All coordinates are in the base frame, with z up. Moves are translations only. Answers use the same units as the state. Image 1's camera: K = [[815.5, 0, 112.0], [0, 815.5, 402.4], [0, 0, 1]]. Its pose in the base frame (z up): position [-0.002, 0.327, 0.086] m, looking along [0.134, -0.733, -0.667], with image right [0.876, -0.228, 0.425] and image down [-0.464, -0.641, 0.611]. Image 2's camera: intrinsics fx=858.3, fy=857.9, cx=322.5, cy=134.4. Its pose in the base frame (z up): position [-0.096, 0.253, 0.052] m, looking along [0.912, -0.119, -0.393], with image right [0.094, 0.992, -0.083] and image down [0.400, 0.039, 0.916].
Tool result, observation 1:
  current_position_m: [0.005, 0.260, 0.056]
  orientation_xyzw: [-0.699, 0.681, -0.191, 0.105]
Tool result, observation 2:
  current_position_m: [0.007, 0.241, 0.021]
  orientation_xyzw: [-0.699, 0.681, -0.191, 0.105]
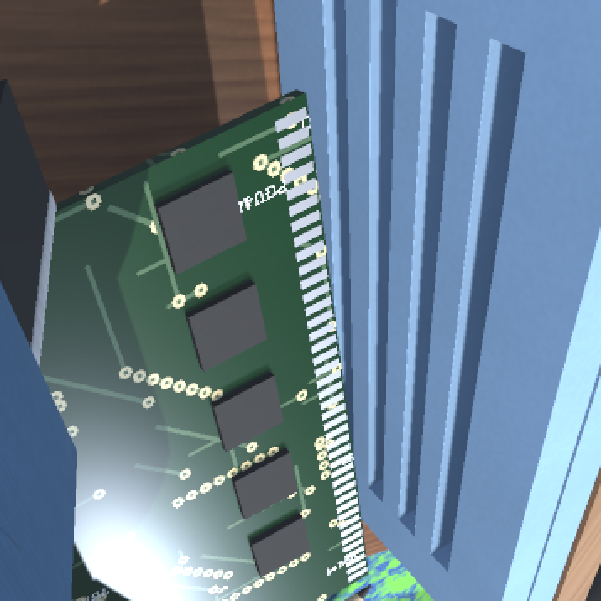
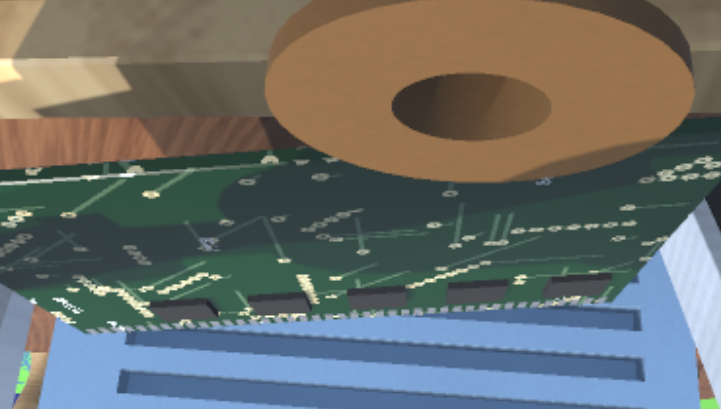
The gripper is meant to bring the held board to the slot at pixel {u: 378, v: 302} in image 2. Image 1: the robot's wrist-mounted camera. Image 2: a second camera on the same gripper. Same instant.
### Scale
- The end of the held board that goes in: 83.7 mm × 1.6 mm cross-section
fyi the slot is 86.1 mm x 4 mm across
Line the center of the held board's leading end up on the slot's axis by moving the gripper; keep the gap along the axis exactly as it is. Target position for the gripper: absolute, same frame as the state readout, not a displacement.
[0.007, 0.246, 0.017]
